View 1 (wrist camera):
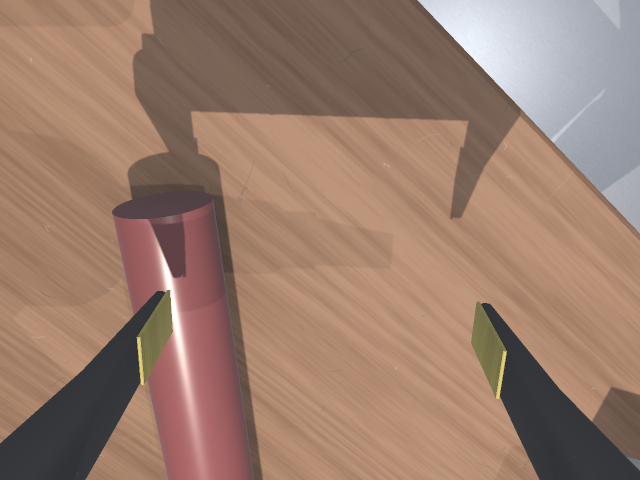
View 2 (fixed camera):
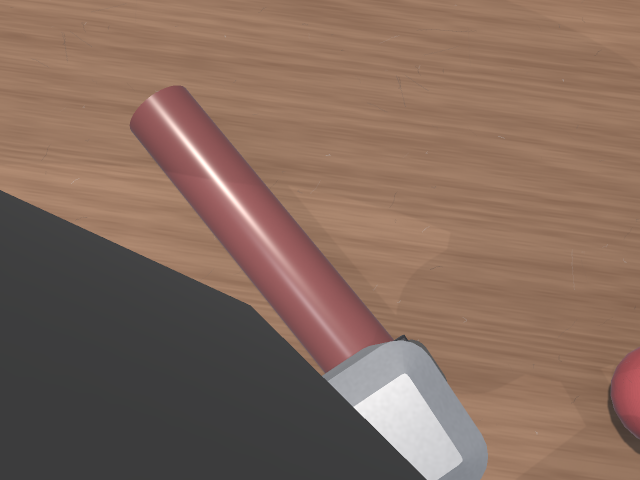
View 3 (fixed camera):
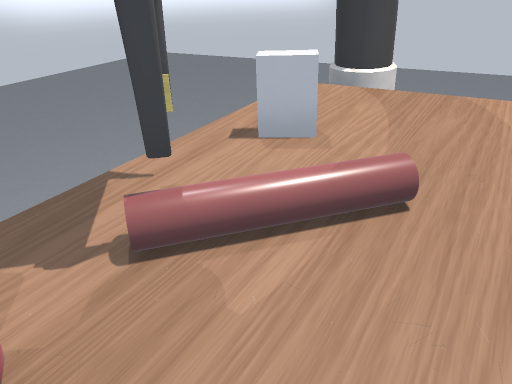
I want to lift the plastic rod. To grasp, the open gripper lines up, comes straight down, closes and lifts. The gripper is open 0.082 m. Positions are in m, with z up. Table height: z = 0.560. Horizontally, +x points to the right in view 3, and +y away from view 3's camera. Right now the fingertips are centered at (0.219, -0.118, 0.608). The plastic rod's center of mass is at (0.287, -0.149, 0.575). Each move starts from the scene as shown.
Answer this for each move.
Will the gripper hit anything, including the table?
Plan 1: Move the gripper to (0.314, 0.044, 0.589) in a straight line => Yes
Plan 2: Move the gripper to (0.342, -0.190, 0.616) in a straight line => No
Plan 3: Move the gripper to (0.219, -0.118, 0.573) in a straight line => Yes
